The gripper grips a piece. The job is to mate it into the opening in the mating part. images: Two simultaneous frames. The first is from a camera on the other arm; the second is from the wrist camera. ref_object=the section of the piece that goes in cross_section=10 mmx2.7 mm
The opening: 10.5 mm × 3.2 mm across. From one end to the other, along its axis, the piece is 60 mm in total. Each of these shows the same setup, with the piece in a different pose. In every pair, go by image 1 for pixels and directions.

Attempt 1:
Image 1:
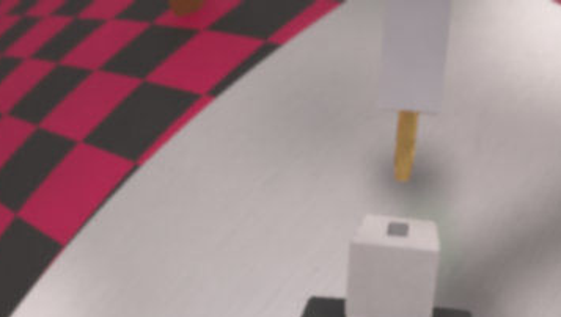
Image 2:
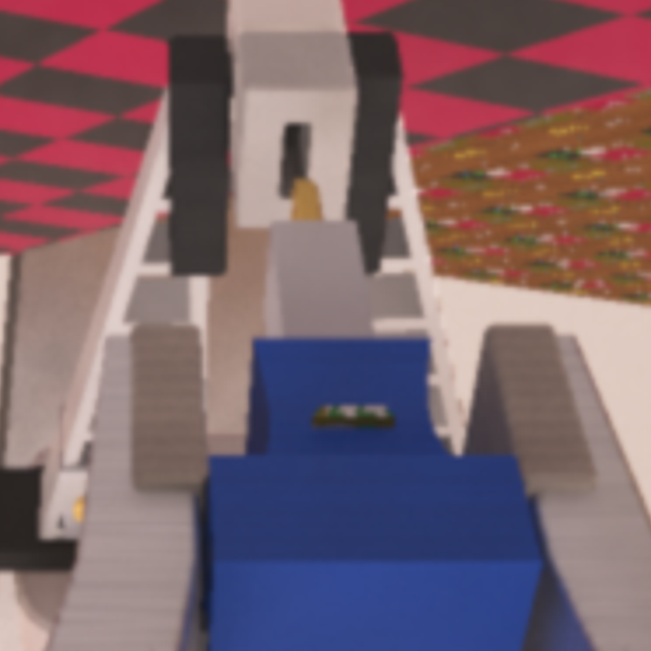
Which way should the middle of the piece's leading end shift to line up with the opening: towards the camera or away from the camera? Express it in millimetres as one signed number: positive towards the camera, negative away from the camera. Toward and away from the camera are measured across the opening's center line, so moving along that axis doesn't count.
0

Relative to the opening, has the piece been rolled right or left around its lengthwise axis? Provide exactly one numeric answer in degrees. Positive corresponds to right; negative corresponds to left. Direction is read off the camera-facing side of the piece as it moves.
0

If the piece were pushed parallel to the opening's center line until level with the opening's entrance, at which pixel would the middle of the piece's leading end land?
(397, 228)

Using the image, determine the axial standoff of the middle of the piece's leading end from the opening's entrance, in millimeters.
8

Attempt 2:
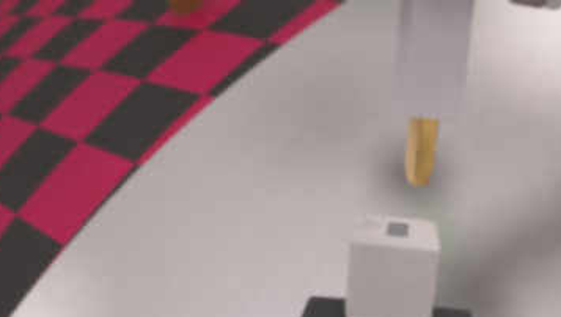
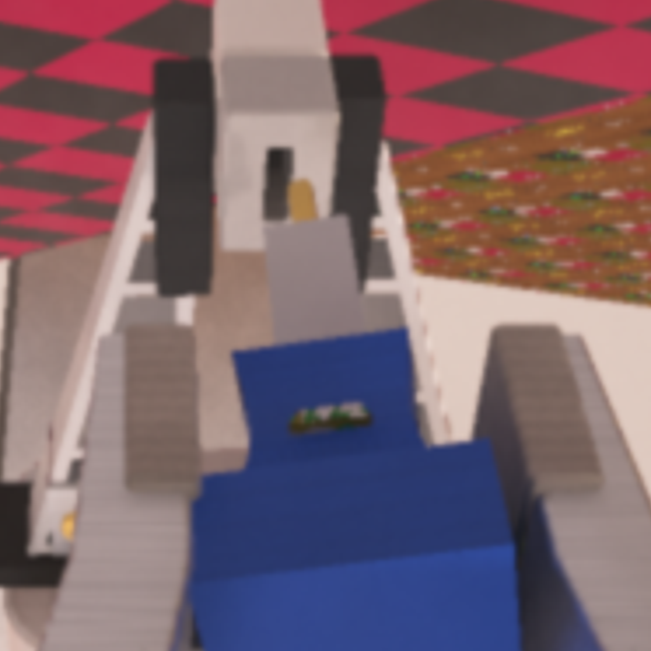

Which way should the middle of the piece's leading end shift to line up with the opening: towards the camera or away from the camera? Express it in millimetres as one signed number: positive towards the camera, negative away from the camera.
3

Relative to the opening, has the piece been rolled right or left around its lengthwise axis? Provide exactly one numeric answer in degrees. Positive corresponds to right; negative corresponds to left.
11

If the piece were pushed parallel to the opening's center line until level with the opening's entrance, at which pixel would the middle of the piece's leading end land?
(411, 226)

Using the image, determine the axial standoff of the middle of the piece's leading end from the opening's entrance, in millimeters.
7
